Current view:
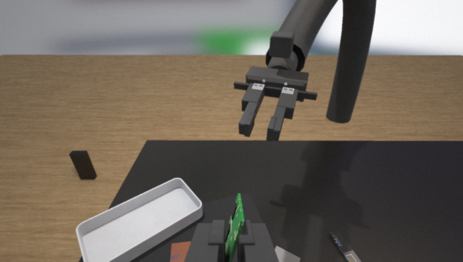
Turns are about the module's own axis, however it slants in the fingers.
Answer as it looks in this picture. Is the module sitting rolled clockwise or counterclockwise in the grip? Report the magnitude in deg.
17° clockwise
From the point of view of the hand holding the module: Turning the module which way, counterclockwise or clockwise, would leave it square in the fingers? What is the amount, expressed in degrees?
17° counterclockwise
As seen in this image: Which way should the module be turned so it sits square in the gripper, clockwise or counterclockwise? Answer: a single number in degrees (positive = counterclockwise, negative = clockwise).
+17
